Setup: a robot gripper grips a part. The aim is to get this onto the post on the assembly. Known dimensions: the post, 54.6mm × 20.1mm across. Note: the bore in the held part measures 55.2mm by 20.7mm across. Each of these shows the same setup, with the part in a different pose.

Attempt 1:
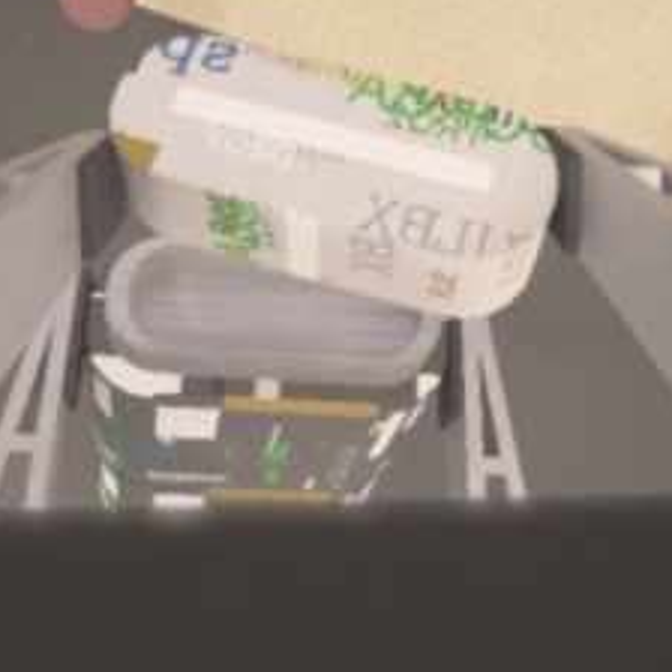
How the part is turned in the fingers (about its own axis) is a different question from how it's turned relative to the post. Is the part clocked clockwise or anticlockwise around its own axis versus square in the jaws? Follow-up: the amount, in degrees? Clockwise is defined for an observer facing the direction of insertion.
Clockwise, 18 deg
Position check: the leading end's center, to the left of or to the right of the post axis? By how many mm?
Right, 3.9 mm

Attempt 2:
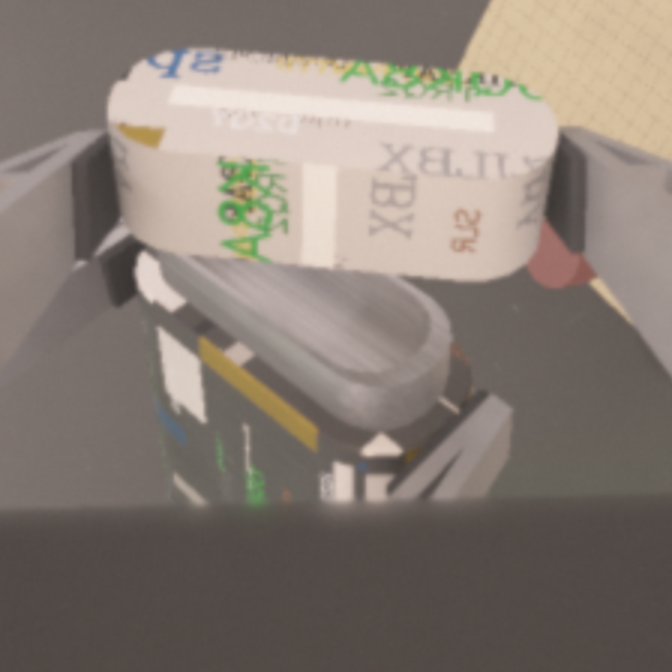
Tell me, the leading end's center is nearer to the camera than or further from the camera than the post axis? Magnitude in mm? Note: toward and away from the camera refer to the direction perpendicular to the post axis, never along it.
Nearer, 7.2 mm
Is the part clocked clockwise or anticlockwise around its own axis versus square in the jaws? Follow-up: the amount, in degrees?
Clockwise, 7 deg
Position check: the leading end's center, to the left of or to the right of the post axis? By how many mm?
Right, 5.3 mm

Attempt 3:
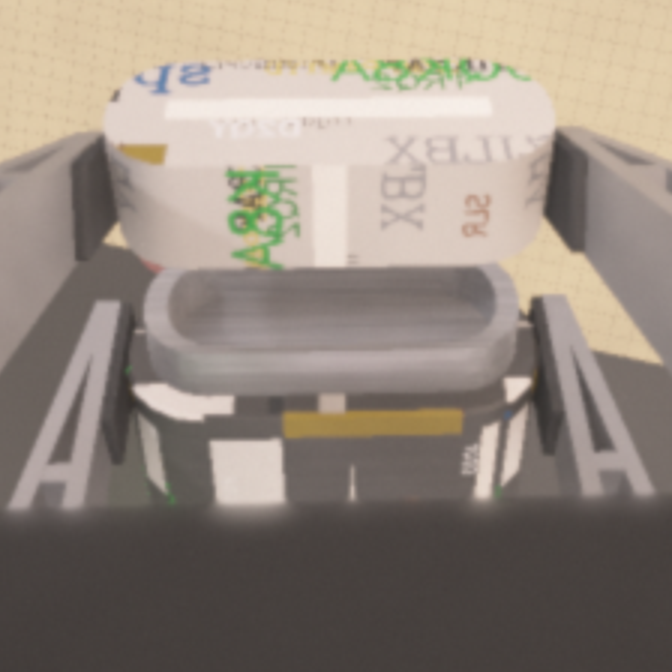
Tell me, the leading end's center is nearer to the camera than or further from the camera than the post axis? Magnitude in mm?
0.0 mm
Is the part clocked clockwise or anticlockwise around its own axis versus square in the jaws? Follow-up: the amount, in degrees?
0 deg
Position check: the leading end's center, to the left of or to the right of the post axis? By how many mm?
0.0 mm

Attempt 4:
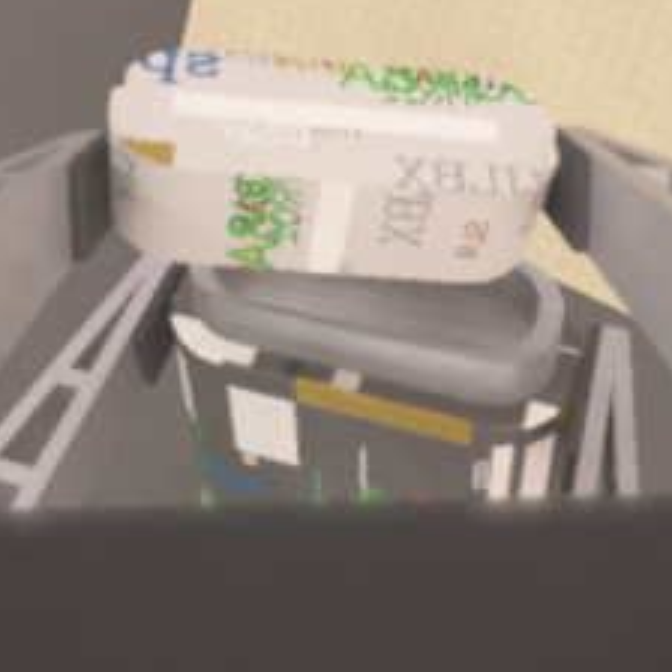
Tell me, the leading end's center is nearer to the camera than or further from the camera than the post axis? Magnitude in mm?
Further, 1.9 mm
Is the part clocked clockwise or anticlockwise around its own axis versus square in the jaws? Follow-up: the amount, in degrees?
0 deg
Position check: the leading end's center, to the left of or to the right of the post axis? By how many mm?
Left, 6.6 mm

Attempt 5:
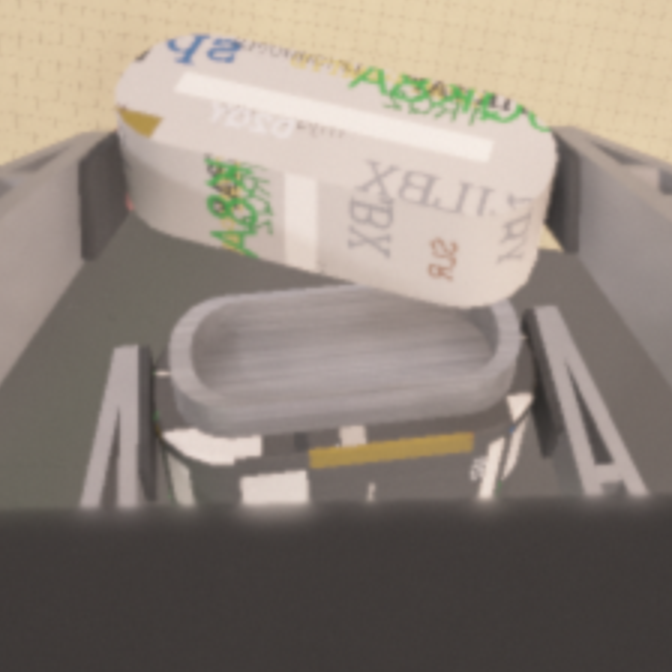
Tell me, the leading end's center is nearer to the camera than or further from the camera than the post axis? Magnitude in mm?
Further, 1.2 mm
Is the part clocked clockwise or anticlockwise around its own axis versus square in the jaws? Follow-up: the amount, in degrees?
Clockwise, 18 deg
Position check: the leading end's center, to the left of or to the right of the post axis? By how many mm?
Left, 2.8 mm

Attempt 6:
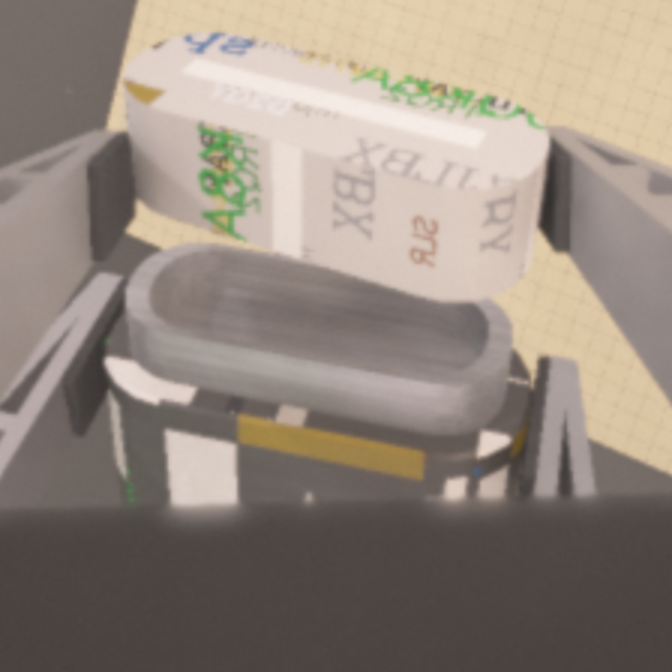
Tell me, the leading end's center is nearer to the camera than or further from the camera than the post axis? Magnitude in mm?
Further, 4.8 mm
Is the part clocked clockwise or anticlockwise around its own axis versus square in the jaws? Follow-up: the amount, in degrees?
Clockwise, 26 deg
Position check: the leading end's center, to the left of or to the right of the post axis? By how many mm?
Right, 1.1 mm

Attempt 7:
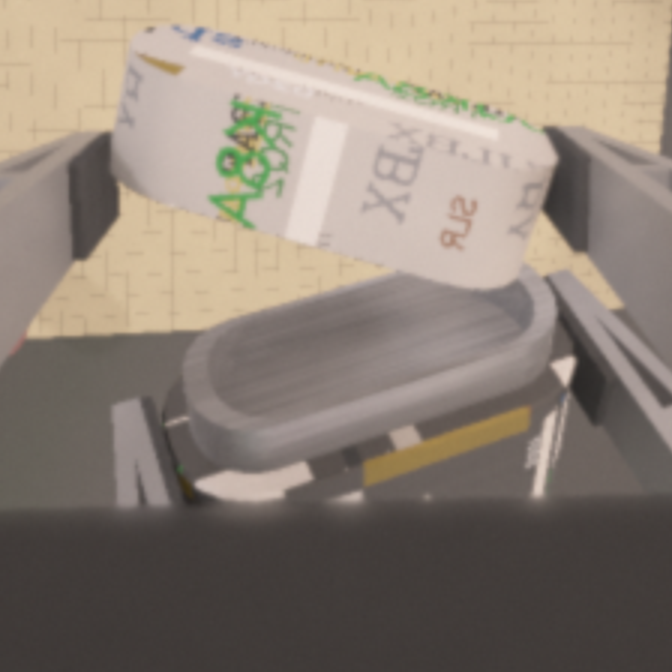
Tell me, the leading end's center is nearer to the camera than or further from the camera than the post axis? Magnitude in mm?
Further, 6.1 mm
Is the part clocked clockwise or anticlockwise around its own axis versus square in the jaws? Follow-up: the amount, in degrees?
Clockwise, 9 deg
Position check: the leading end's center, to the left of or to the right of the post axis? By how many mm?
Left, 8.3 mm

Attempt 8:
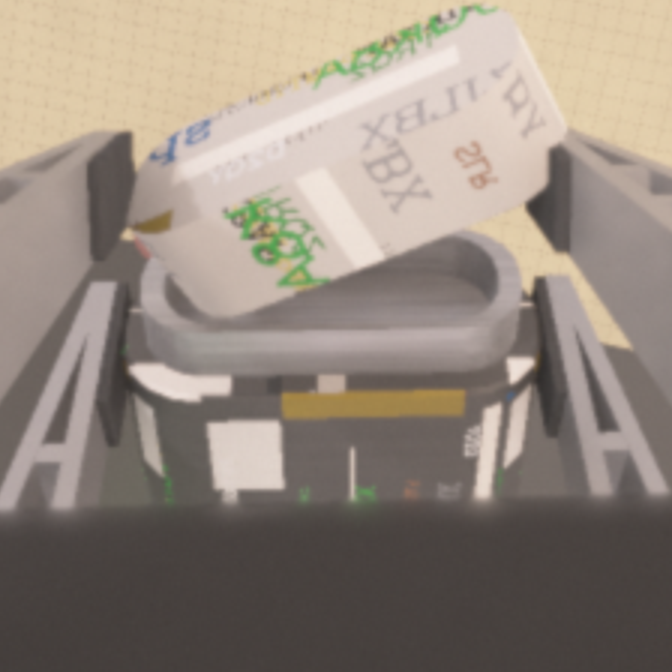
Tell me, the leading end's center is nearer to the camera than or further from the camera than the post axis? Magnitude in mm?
Further, 0.3 mm
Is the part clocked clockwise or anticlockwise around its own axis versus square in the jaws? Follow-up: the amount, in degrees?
0 deg
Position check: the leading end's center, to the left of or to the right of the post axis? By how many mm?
Right, 5.4 mm
